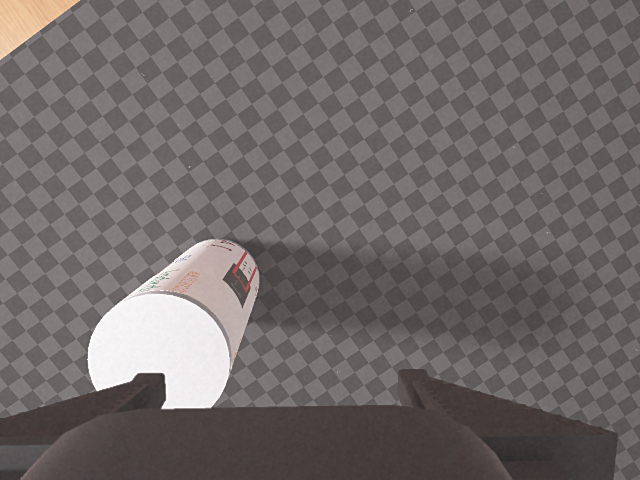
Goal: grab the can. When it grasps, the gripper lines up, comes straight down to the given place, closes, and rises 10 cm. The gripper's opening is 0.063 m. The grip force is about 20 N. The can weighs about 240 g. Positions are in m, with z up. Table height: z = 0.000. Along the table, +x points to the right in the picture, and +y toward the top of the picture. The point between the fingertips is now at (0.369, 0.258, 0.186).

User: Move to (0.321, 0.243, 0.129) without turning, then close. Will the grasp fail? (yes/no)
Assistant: no

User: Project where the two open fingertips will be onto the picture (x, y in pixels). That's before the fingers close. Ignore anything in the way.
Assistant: (80, 358) and (245, 355)

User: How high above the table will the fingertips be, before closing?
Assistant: 0.129 m

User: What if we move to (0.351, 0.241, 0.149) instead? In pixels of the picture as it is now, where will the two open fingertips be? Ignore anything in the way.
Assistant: (144, 384) and (325, 381)

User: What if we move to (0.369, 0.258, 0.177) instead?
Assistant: (174, 373) and (391, 370)
